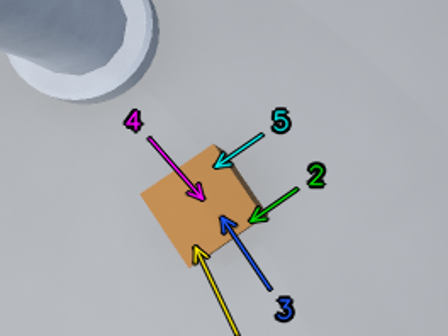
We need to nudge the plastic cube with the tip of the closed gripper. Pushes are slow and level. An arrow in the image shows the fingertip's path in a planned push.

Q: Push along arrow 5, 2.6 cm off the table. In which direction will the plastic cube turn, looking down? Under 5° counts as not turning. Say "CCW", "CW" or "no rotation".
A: CCW
